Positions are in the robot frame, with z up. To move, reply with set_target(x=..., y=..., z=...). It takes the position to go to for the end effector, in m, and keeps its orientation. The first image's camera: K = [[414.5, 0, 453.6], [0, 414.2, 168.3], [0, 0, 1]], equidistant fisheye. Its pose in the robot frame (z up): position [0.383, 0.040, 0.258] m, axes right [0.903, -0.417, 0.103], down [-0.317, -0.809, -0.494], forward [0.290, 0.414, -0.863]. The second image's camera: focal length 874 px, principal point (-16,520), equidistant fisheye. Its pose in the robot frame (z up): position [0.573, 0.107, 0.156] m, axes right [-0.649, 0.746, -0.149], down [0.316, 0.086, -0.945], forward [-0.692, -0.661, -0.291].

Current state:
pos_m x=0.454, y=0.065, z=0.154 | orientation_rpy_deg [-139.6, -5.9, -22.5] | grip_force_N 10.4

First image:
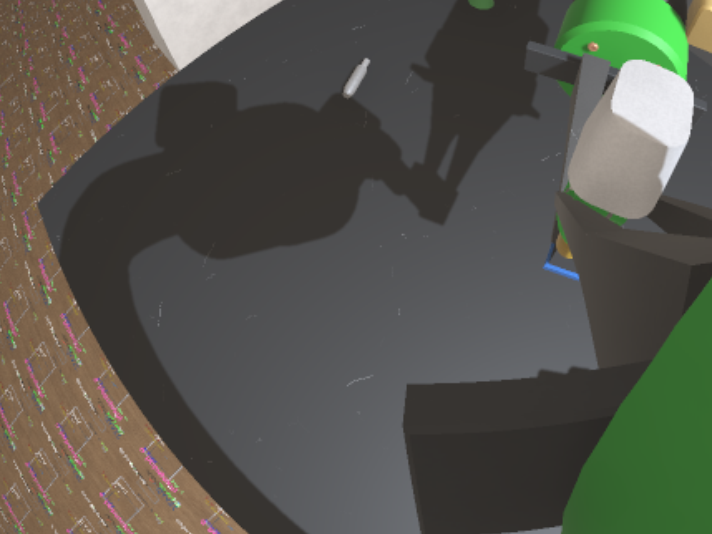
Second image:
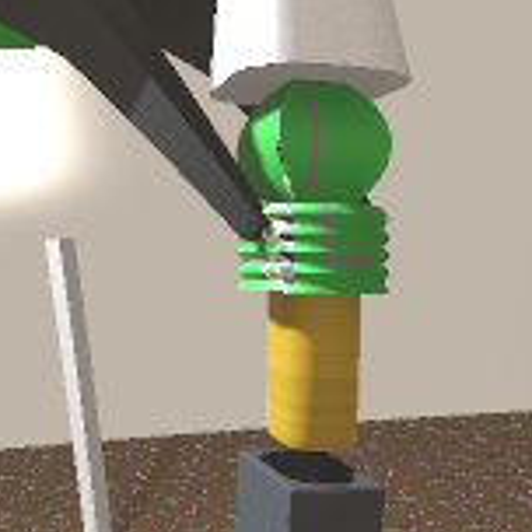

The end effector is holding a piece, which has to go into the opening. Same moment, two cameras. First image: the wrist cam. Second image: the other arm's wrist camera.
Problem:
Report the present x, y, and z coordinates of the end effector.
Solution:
x=0.454, y=0.065, z=0.154
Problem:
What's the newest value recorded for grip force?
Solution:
10.4 N
